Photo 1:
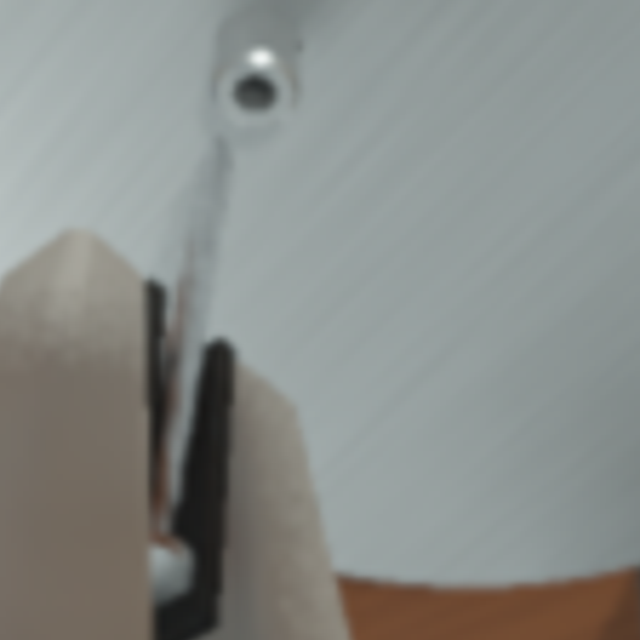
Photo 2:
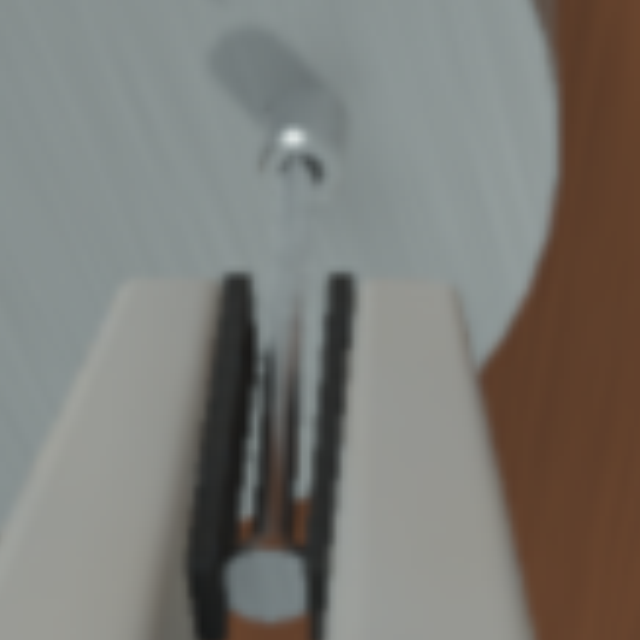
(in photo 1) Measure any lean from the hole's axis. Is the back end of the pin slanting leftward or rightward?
It slants leftward.
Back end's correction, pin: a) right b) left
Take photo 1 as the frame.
a
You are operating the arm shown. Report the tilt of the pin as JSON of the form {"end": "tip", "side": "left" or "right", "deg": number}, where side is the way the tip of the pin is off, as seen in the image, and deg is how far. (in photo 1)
{"end": "tip", "side": "right", "deg": 3}
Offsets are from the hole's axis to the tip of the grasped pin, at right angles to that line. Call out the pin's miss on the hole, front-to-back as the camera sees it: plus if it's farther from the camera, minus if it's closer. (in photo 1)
+1.9 mm
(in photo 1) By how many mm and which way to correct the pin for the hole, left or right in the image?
1.9 mm right
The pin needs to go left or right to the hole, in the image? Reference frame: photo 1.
Right
